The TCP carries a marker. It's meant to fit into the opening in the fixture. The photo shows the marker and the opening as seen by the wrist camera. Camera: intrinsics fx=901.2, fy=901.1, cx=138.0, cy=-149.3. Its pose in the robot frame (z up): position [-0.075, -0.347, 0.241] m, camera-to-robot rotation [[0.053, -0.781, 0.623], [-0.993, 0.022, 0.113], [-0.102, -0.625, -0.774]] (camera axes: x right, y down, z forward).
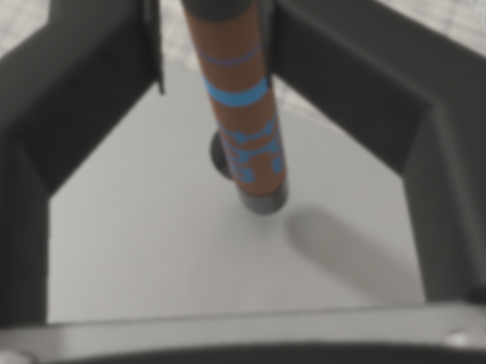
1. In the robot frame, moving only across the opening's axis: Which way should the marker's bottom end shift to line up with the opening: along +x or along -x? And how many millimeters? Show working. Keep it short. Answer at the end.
Move right ≈ -4.8 mm, along [-0.01, -1.00, 0.00]
Move farther from the camera ≈ 11.6 mm, along [1.00, -0.01, 0.00]
x: -4.8 × -0.01 + 11.6 × 1.0 = 11.6 mm
So: +x, 11.6 mm
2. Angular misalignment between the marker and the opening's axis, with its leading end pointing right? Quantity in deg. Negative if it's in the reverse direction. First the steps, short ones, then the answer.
Leading end at (263, 189)
50 mm back along its center line: (243, 99)
If it were straight, that would be at (265, 95)
The difference has a component of 22.1 px left
At about 5.68 px/mm, that's 22.1 / 5.68 = 3.9 mm
Its back end leans asin(3.9 / 50) = 4° that way, so its leading end points right
So: 4
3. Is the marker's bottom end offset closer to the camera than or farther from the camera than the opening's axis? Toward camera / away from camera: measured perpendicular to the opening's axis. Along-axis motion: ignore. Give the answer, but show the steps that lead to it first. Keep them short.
Leading end at (263, 189), opening at (242, 150)
Gap along the axis ≈ 8.1 mm
Pushed straight in, it lands at (263, 201)
Its miss has a component of 50.2 px closer to the camera
Scale that way ≈ 4.34 px/mm
Offset = 50.2 / 4.34 = 11.6 mm
So: Closer
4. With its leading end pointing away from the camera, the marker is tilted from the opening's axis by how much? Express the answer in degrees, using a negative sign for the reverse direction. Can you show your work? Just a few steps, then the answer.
Leading end at (263, 189)
50 mm back along its center line: (243, 99)
If it were straight, that would be at (265, 95)
The difference has a component of 3.9 px closer to the camera
At about 5.36 px/mm, that's 3.9 / 5.36 = 0.7 mm
Its back end leans asin(0.7 / 50) = 1° that way, so its leading end points farther from the camera
So: 1
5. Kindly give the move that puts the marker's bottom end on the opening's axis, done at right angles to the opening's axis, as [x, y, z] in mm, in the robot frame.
[11.7, 4.6, 0.0]
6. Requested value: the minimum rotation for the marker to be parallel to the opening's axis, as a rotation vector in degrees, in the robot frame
[4, 1, 0]
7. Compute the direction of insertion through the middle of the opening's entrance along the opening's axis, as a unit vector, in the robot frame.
[0.00, 0.00, -1.00]
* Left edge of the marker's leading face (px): (241, 189)
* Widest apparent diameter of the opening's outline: 66 px
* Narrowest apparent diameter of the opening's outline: 63 px
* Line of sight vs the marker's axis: 18 deg
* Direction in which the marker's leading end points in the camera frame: [0.18, 0.61, 0.77]
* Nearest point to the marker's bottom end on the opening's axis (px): (241, 137)
